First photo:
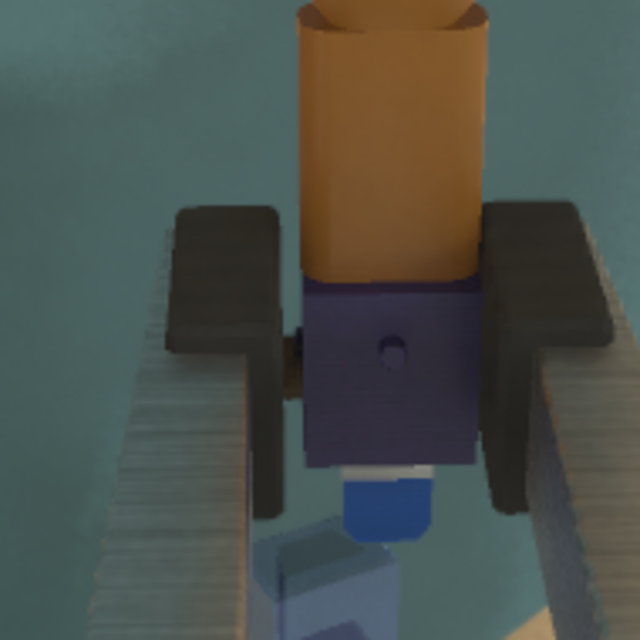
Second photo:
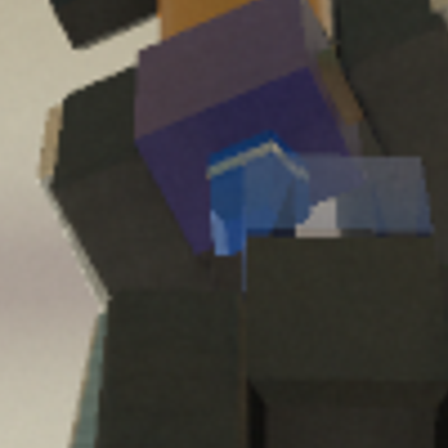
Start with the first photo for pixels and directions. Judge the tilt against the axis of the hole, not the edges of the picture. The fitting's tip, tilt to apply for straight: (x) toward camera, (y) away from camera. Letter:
y
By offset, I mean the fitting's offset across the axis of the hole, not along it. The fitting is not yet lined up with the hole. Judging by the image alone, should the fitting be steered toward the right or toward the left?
Toward the left
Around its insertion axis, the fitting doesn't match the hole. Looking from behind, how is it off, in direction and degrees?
Clockwise by 26°
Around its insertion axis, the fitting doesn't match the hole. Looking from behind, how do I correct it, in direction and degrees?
Counter-clockwise by 26°
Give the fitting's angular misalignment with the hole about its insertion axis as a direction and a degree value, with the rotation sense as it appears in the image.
clockwise 26 deg
